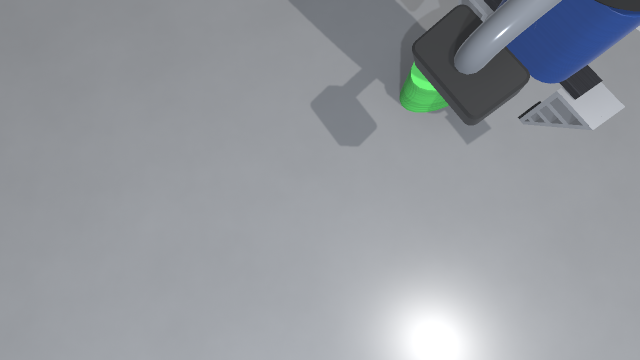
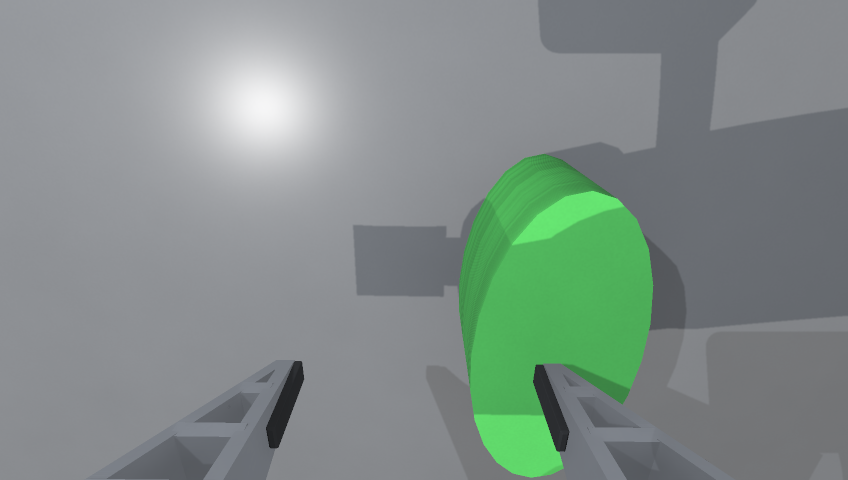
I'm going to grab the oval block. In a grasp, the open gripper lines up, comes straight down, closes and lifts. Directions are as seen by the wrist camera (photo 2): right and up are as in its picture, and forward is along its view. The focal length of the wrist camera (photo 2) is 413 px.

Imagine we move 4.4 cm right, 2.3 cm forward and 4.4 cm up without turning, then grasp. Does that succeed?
Yes

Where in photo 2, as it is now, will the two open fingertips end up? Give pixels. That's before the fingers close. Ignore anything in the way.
(461, 208) and (651, 211)
